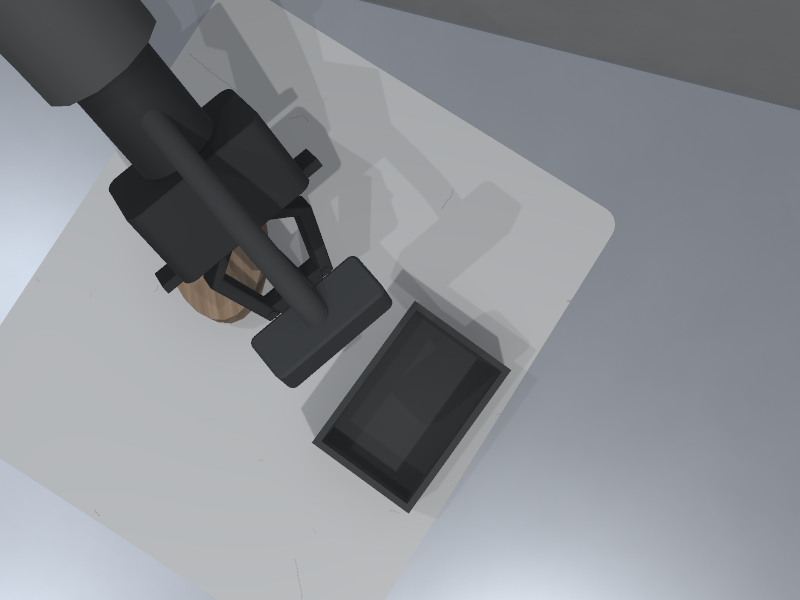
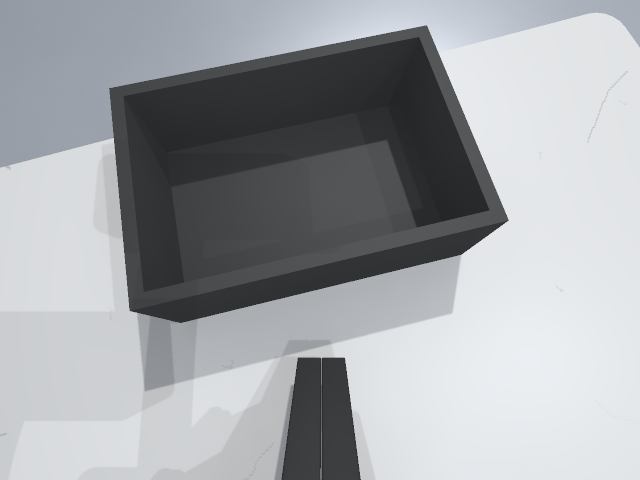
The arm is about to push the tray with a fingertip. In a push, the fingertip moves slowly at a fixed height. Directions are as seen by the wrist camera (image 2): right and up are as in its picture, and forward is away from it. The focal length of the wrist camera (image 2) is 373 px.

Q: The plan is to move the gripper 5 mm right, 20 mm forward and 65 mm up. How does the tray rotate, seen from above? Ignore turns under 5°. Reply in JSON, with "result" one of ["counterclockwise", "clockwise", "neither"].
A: {"result": "counterclockwise"}
